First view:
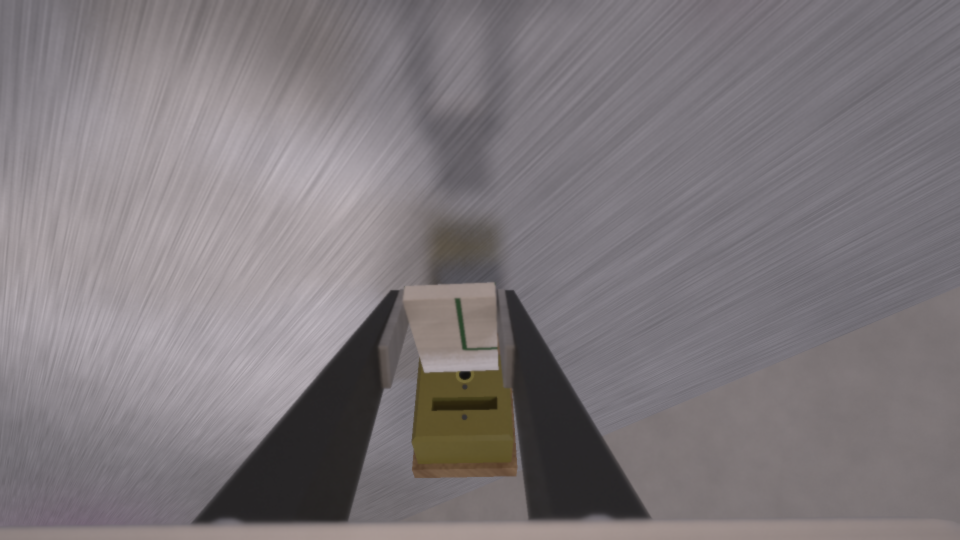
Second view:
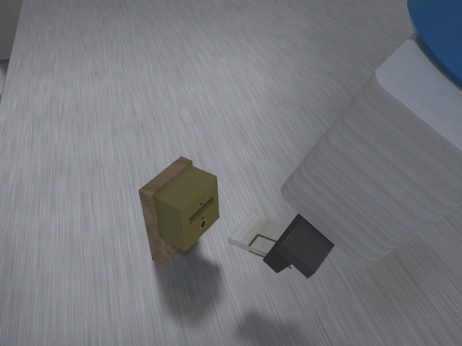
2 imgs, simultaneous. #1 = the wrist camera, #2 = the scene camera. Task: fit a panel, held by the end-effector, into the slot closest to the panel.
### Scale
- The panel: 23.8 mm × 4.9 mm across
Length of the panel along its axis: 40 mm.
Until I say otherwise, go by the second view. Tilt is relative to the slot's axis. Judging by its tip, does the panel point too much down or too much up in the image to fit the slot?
down
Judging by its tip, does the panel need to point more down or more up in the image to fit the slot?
up
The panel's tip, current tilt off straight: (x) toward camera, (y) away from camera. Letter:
y
